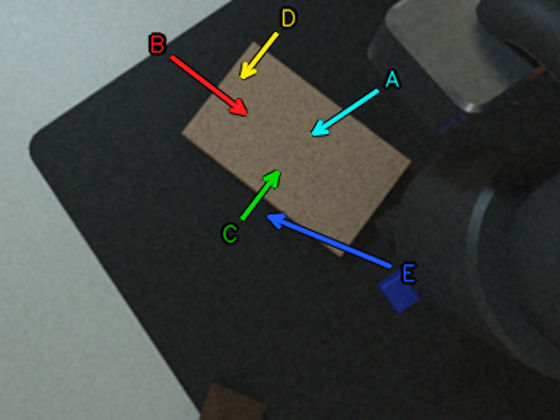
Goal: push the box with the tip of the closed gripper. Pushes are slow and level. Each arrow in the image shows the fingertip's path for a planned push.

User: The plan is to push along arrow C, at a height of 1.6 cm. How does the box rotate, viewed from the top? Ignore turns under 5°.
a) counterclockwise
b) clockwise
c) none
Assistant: c
